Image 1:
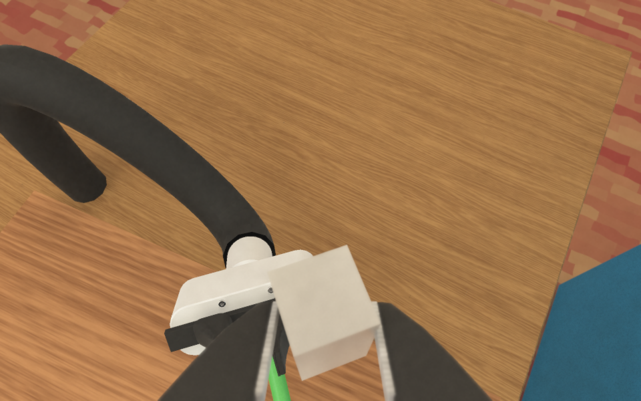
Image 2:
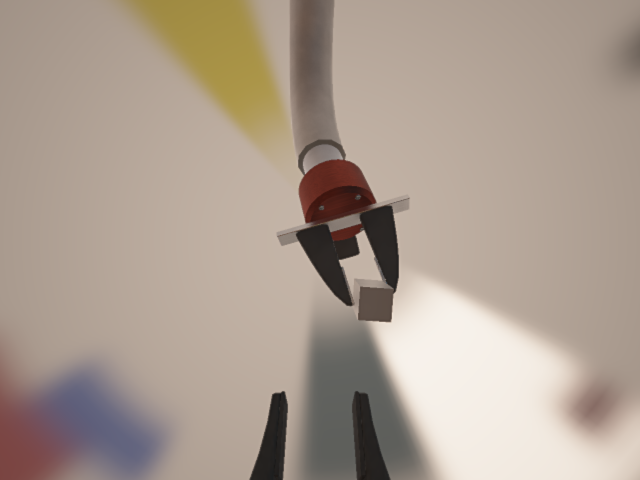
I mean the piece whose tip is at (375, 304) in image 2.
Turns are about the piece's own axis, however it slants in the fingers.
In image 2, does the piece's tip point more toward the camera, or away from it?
Toward
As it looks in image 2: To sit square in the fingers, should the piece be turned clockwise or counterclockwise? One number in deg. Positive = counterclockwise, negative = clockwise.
20
